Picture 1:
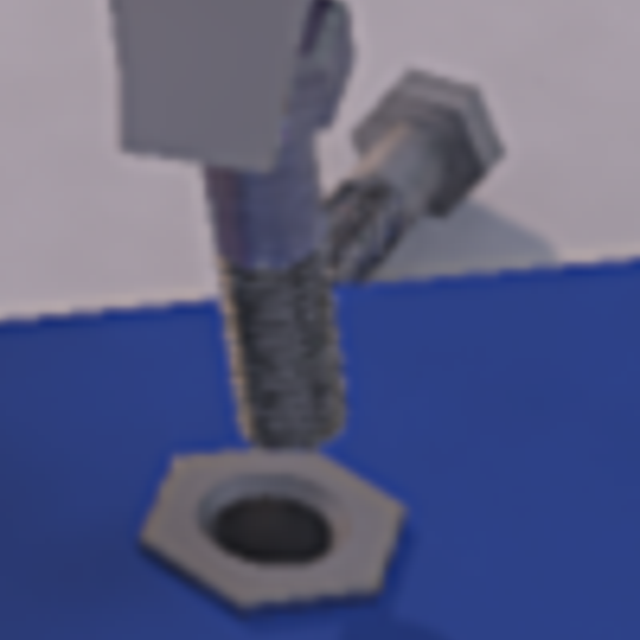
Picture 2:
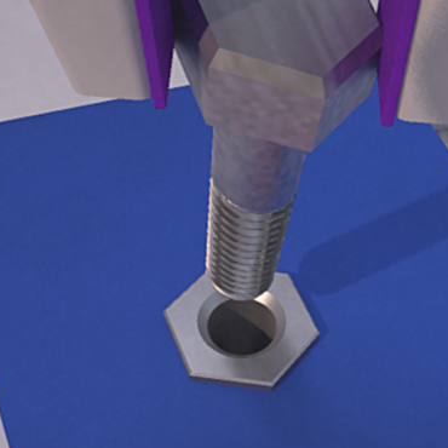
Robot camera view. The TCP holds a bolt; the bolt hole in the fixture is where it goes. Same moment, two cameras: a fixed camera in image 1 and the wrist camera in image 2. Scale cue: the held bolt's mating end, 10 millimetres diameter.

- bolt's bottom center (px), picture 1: (293,421)
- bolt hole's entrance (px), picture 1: (274,519)
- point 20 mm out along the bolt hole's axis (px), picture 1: (293,337)
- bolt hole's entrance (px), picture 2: (242,320)
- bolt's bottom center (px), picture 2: (240,271)
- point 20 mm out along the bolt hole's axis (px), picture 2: (237,231)
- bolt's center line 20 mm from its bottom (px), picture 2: (254,183)
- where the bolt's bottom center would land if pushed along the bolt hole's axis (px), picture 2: (242,316)
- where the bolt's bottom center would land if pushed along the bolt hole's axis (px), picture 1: (282,520)

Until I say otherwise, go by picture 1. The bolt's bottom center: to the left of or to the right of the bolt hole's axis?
right

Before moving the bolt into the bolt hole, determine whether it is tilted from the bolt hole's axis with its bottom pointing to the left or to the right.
right

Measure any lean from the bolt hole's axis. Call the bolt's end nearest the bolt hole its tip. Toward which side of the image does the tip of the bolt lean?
Right

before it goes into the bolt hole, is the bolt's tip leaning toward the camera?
no

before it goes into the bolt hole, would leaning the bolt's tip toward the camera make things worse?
no

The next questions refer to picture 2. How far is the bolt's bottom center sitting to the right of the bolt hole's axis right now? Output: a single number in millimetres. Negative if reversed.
0.1
